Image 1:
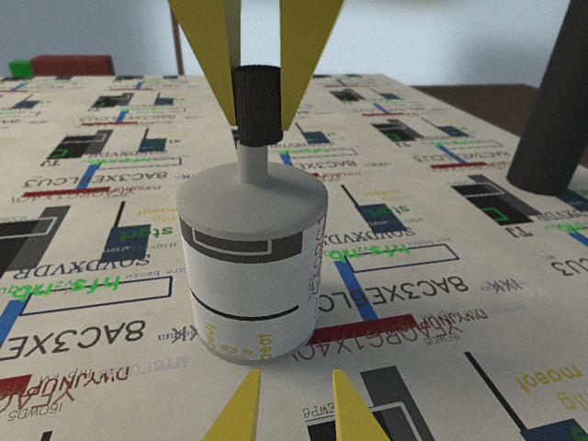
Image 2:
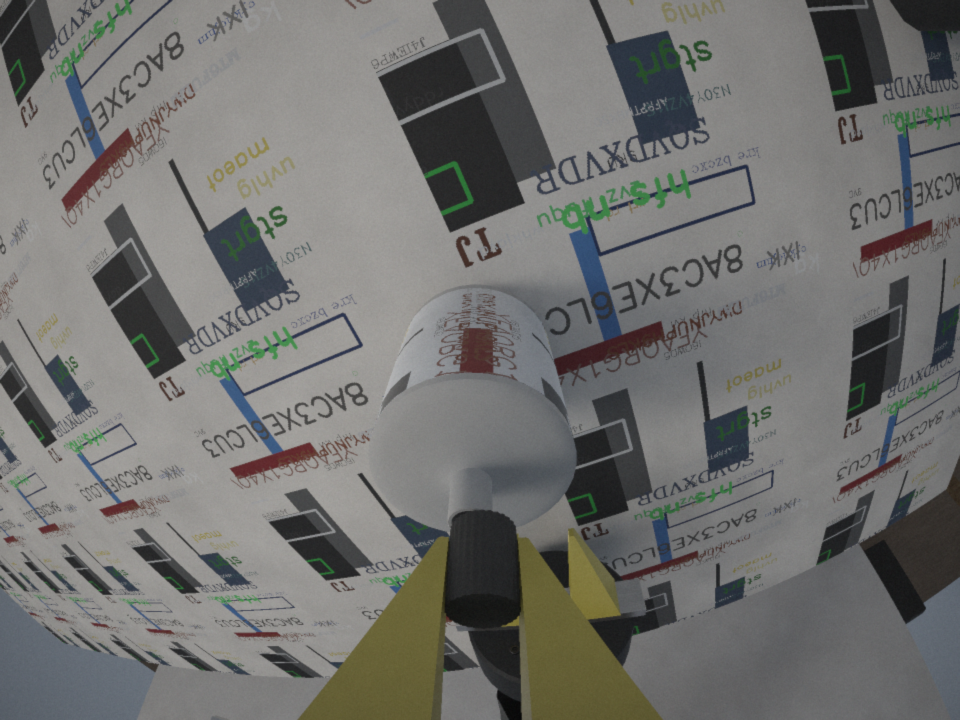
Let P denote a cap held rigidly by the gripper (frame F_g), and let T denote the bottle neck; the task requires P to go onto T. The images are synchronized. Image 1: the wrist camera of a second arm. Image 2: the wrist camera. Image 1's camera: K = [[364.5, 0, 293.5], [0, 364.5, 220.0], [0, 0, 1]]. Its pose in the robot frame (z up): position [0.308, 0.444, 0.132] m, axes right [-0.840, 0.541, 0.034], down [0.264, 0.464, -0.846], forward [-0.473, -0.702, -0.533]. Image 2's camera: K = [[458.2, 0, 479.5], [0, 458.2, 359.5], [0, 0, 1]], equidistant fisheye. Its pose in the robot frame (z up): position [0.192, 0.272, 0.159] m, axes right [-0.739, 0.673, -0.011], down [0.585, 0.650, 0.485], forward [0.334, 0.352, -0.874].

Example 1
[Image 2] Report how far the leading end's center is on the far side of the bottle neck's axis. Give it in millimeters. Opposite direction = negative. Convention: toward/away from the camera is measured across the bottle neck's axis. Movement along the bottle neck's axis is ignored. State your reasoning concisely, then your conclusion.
Image 2: leading end at (483, 531), bottle neck at (469, 523)
Image 1: leading end at (260, 137), bottle neck at (252, 141)
Let g be the gap along the axis, d the offset away from image 2's camera, and s the offset to the right in image 2
s ≈ 3.2 mm
In image 2 it looks 1.9 mm out along the axis: 0.76 g + 0.65 d - 0.01 s = 1.9
In image 1 it looks 1.6 mm out along the axis: 0.94 g - 0.33 d - 0.1 s = 1.6
Solving: g = 2.2 mm, d = 0.4 mm
Answer: 0.4

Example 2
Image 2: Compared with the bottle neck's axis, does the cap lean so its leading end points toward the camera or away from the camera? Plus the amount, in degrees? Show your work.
If it were straight, the cap would be seen about 50° from end-on
It's seen about 51° from end-on
Its back end leans 51 - 50 = 1° away from the camera, so its leading end points toward the camera
Answer: 1 degree toward
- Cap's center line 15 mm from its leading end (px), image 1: (259, 92)
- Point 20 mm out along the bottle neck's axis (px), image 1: (250, 82)
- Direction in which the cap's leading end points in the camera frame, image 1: [-0.03, 0.84, 0.54]
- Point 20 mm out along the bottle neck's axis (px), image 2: (467, 592)
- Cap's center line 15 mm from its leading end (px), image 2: (482, 583)
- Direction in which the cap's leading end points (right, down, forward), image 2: [0.01, -0.49, 0.87]
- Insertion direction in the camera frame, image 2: [0.01, -0.49, 0.87]
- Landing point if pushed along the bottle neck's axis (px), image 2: (483, 524)
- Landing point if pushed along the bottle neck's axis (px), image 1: (260, 143)
